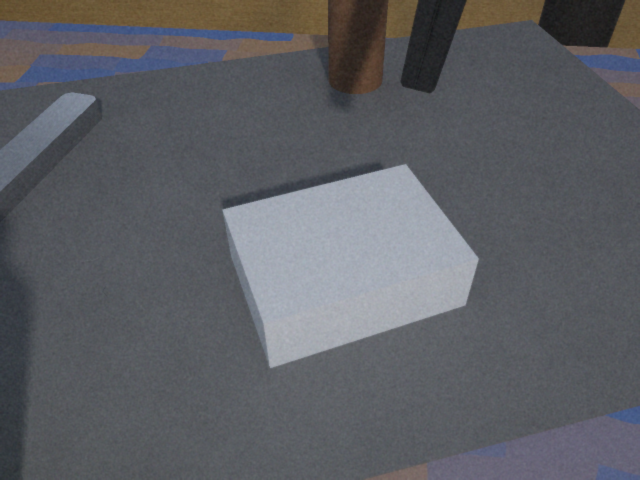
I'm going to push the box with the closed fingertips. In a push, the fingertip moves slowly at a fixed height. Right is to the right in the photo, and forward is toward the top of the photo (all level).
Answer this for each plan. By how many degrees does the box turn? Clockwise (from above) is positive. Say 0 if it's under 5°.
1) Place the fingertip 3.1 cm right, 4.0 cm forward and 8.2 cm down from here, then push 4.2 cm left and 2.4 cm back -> -12
